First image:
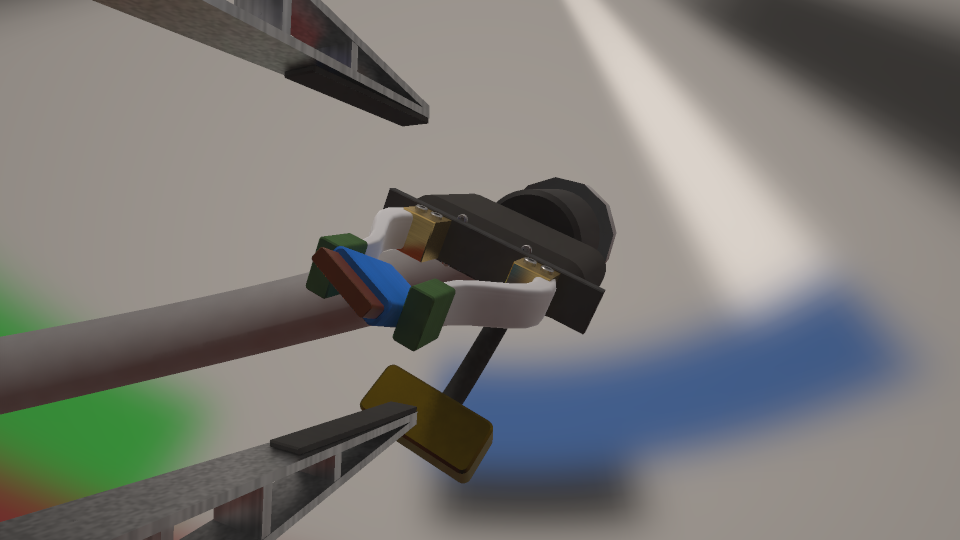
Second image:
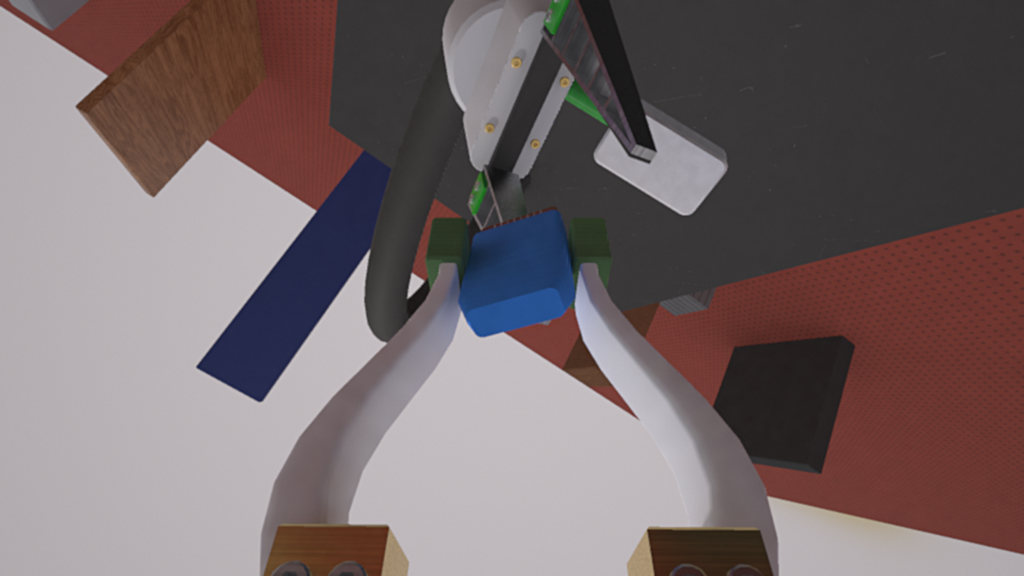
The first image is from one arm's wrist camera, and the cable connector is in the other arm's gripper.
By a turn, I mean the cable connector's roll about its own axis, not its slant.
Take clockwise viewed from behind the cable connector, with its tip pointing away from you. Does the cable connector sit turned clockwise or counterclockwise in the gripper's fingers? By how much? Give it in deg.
18.9° counterclockwise
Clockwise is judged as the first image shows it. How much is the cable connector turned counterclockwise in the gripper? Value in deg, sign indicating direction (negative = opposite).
-18.9
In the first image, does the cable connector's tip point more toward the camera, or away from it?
toward
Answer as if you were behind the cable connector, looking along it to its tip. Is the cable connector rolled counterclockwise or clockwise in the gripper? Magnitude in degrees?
18.9° counterclockwise
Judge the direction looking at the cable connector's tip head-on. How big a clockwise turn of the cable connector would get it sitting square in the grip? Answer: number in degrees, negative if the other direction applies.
-18.9
